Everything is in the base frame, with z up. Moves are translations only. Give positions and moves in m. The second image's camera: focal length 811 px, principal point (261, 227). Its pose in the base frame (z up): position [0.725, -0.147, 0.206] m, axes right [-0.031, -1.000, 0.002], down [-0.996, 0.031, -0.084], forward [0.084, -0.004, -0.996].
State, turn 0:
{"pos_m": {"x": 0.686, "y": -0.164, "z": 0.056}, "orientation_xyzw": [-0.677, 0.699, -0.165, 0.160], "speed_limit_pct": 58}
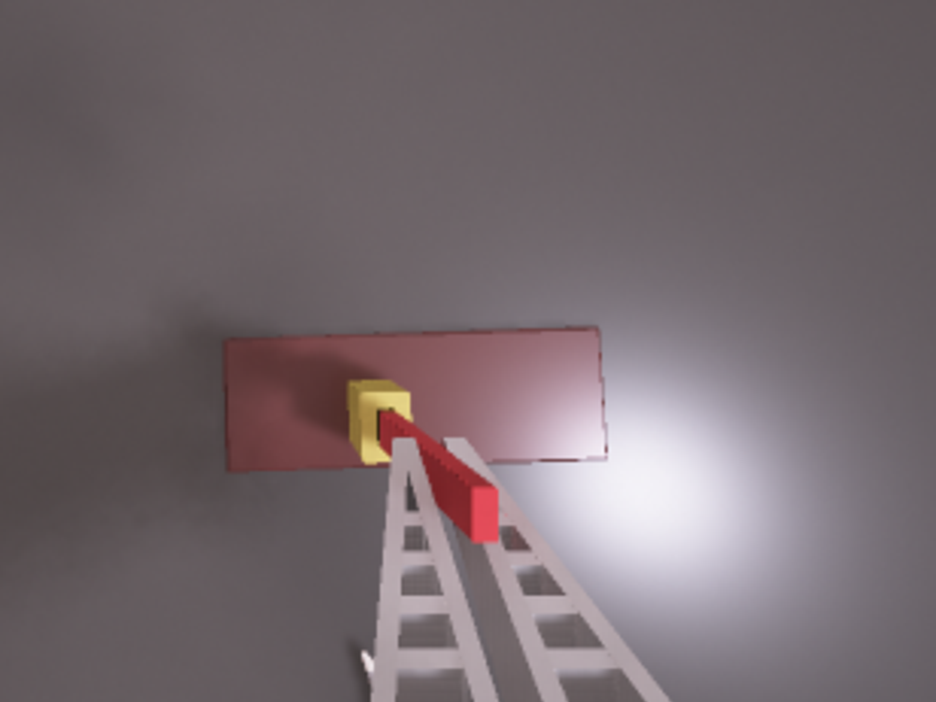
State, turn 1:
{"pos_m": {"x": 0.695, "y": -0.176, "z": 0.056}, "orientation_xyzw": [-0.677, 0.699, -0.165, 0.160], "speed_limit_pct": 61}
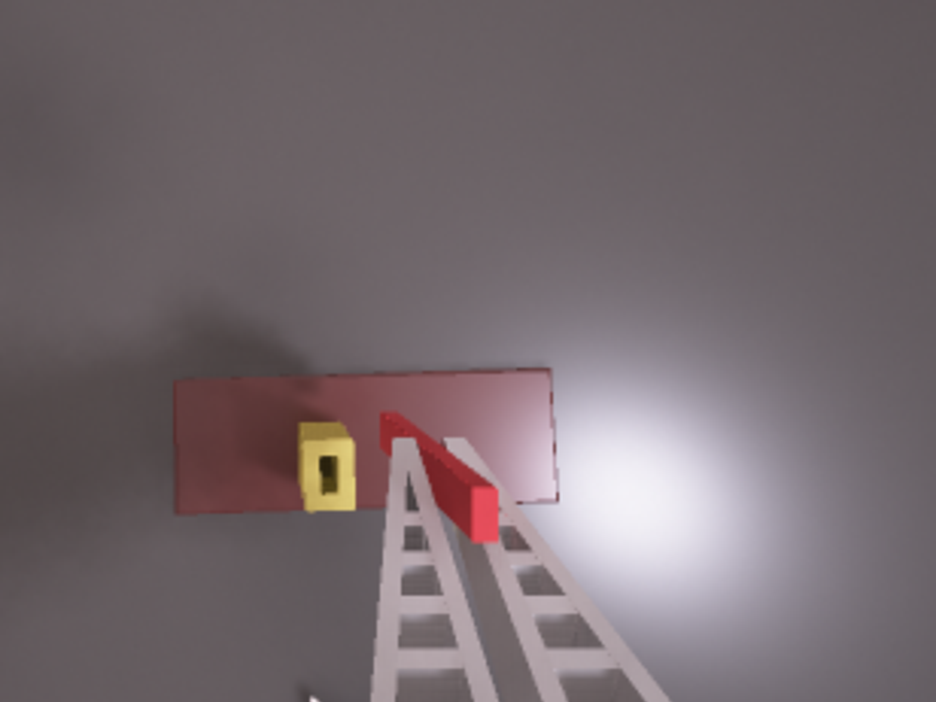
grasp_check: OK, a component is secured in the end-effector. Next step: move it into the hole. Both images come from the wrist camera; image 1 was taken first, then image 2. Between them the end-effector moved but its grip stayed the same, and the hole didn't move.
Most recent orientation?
[-0.677, 0.699, -0.165, 0.160]
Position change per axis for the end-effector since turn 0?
{"x": 0.009, "y": -0.012, "z": 0.000}
